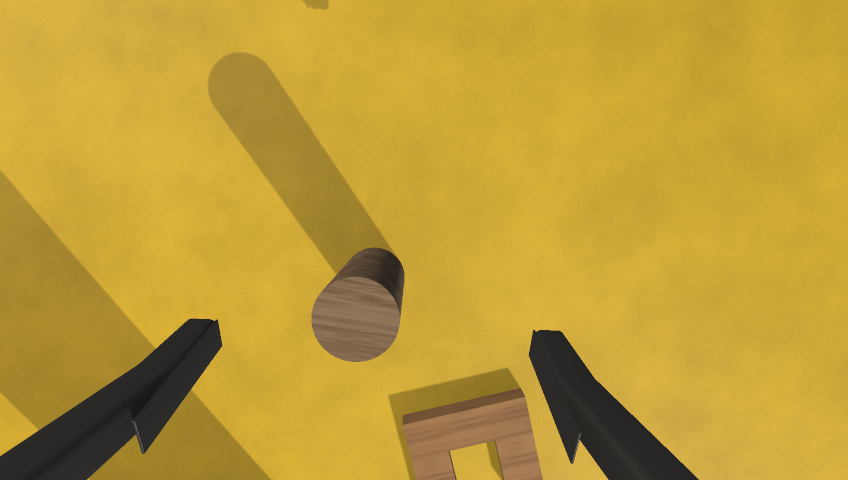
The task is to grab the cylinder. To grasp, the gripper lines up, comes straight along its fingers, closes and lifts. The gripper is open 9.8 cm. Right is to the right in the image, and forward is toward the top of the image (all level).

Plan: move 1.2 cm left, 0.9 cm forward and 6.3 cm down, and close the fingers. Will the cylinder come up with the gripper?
Yes
